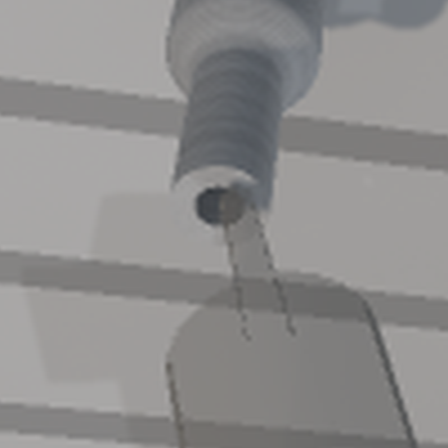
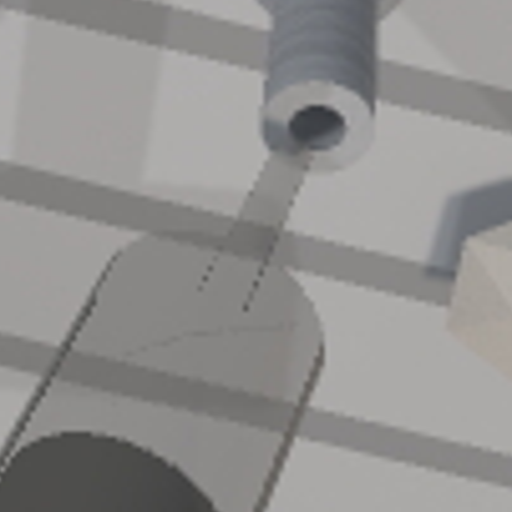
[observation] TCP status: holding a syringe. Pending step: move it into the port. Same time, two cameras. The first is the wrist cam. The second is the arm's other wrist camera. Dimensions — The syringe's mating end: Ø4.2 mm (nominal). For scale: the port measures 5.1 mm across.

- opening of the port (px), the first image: (219, 206)
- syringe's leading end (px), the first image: (235, 199)
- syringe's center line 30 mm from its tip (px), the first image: (285, 399)
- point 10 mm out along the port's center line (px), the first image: (209, 269)
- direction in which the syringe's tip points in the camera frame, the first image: [-0.32, -0.52, 0.79]
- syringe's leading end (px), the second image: (294, 151)
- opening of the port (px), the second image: (317, 128)
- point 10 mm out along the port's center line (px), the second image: (313, 197)
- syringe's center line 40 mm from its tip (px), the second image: (142, 464)
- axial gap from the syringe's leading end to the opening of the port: 1.3 mm
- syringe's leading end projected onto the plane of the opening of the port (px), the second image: (294, 143)
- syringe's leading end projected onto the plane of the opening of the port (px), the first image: (236, 191)

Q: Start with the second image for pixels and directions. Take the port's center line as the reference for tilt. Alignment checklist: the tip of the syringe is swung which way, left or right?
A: right

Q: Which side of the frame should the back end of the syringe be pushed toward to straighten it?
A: Right

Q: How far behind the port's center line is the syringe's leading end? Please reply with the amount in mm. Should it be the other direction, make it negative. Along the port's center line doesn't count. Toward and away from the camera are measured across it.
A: 1.8

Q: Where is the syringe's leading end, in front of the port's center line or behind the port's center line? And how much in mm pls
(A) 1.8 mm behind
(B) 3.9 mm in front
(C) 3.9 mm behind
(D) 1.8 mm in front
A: A
